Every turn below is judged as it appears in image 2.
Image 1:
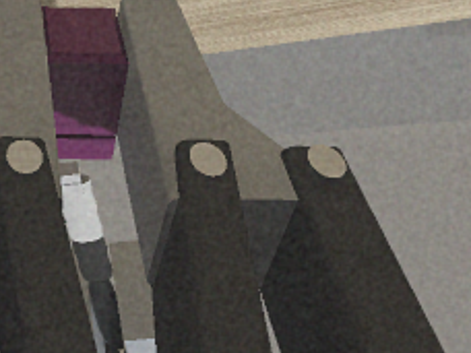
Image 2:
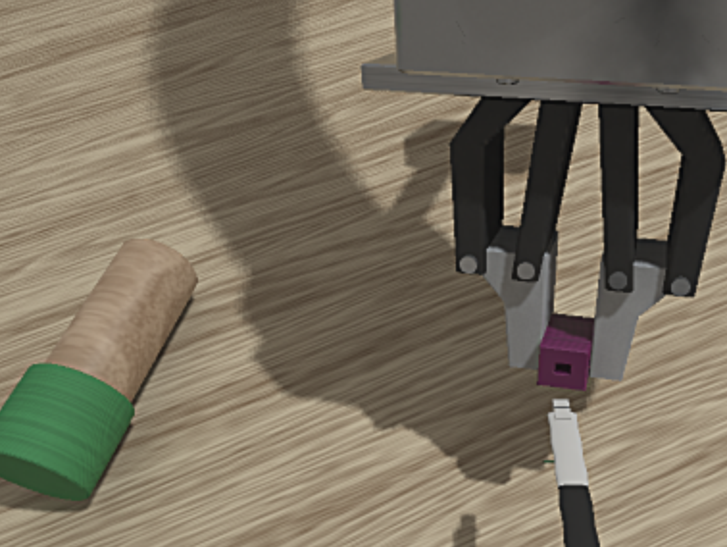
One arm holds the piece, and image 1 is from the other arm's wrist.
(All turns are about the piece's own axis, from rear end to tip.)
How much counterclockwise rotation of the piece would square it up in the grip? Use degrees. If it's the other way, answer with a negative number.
0.0
